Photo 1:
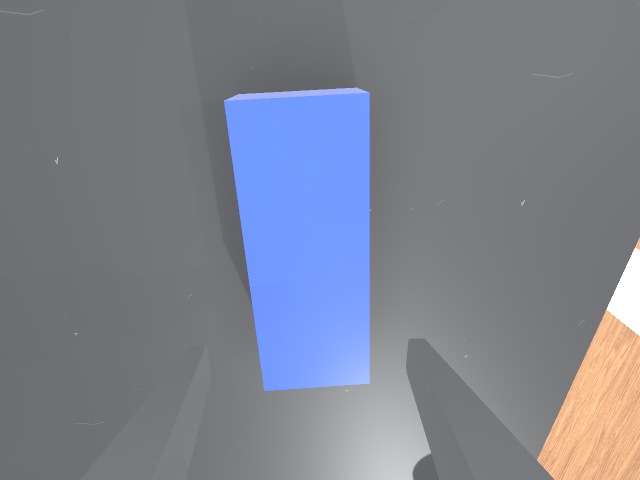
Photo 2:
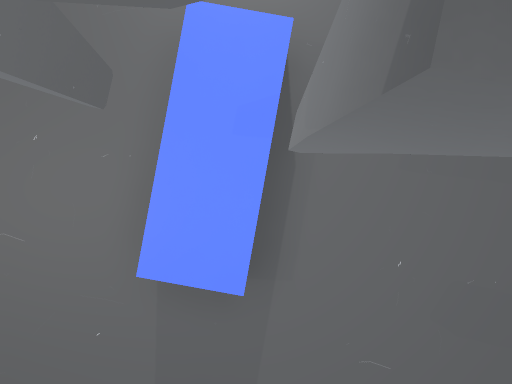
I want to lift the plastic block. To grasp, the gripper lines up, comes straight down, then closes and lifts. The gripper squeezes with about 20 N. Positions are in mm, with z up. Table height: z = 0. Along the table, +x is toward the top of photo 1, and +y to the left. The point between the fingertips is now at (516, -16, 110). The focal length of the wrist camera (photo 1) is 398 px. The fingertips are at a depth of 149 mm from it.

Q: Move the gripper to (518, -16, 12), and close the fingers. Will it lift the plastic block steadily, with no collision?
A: Yes
